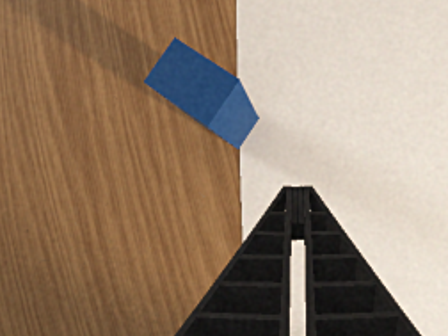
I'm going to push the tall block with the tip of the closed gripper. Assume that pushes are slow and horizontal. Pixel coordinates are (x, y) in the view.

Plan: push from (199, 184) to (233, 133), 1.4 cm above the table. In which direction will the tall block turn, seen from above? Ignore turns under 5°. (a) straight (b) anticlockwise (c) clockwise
b
